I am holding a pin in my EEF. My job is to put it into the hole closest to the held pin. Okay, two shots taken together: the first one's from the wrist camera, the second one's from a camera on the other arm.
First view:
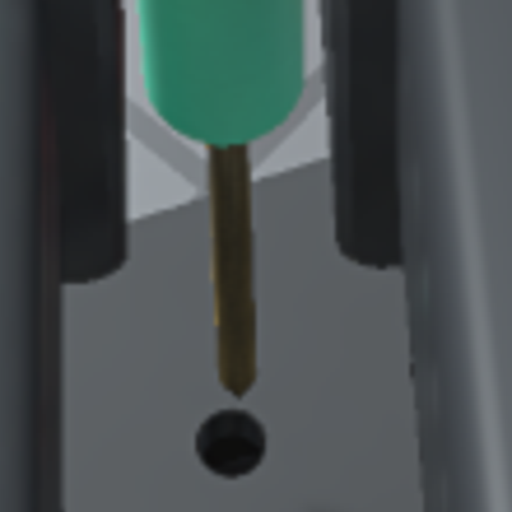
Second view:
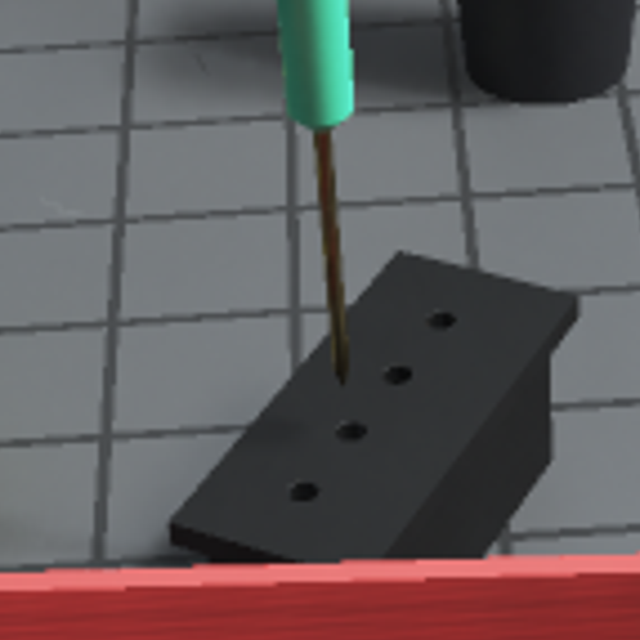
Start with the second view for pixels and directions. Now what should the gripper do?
It's lined up and straight, so slide it straight in.
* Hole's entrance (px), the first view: x=231, y=443
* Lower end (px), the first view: x=238, y=396
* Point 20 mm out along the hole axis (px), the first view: x=223, y=270
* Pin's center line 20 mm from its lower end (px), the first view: x=230, y=215
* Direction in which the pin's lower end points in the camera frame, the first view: [0.01, 0.59, 0.80]
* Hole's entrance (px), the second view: x=350, y=431
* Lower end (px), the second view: x=343, y=387
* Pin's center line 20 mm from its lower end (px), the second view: x=330, y=227
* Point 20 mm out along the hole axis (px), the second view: x=338, y=277
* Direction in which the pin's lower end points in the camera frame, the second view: [0.05, 0.69, 0.72]
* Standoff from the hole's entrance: 6.2 mm
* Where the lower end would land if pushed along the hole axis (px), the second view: x=346, y=432
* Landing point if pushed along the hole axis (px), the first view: x=240, y=446
